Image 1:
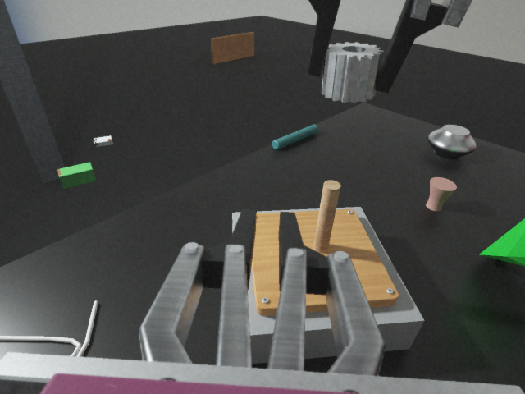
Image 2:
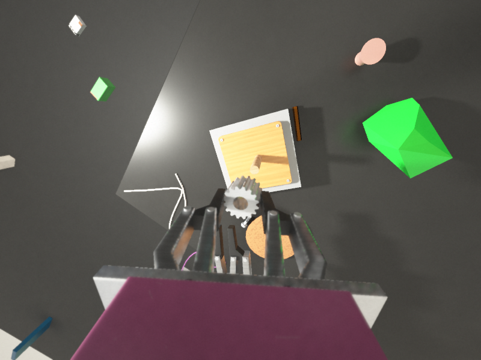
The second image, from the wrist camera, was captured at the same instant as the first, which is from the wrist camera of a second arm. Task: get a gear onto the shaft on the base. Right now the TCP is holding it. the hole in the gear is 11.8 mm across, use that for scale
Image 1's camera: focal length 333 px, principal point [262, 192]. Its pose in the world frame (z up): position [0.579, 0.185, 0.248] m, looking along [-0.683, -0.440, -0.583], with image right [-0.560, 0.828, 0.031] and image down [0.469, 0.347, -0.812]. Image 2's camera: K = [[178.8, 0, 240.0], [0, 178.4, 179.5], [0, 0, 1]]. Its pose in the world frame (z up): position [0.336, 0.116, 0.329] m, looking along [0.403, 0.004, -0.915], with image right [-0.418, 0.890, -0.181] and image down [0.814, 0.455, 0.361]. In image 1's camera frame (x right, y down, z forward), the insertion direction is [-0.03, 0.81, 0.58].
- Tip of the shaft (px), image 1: [332, 184]
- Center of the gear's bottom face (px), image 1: [347, 93]
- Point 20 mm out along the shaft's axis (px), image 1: [337, 157]
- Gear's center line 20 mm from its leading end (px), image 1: [353, 54]
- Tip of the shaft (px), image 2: [254, 170]
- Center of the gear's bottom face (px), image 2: [246, 190]
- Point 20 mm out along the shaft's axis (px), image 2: [252, 175]
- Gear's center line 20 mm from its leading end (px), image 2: [241, 201]
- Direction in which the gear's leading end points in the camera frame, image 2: [0.22, -0.38, 0.90]
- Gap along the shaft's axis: 59 mm
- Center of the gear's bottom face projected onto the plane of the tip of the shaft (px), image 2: [253, 169]
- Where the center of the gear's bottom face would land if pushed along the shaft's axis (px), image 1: [331, 184]
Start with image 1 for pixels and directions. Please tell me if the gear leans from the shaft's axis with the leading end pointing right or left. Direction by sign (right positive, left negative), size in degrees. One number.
+2
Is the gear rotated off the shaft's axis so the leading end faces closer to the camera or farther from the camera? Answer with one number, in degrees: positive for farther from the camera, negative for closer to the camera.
+2
